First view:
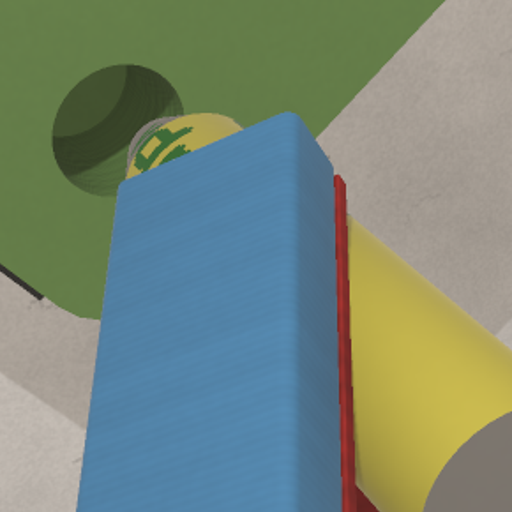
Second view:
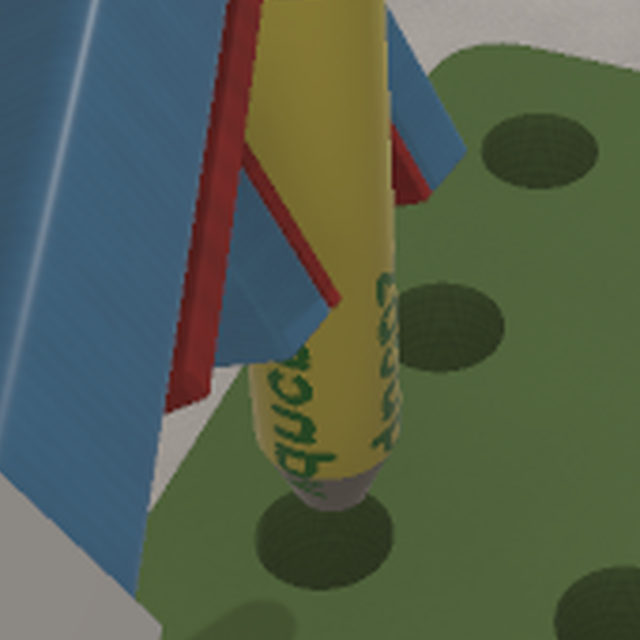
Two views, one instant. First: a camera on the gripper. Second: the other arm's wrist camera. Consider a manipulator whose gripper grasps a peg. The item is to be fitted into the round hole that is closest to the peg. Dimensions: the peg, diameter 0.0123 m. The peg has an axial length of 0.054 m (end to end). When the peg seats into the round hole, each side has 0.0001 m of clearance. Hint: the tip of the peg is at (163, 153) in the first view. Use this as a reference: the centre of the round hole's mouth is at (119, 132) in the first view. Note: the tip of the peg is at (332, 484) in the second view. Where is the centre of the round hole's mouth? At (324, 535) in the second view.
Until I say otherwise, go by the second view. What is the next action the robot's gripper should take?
Shift the peg 1.2 mm to the left and 0.8 mm away from the viewer. Then push it straight in.
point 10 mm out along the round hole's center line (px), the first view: (161, 175)
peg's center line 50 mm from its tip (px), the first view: (479, 463)
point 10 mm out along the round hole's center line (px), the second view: (316, 459)
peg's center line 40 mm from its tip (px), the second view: (305, 109)
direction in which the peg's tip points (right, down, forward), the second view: [-0.01, 0.68, 0.73]
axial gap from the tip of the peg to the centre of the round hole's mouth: 7.5 mm
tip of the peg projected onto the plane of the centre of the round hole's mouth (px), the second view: (338, 541)
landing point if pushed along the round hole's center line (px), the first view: (131, 121)
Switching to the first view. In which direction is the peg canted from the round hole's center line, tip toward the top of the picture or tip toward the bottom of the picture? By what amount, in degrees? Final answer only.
down, 1 degree
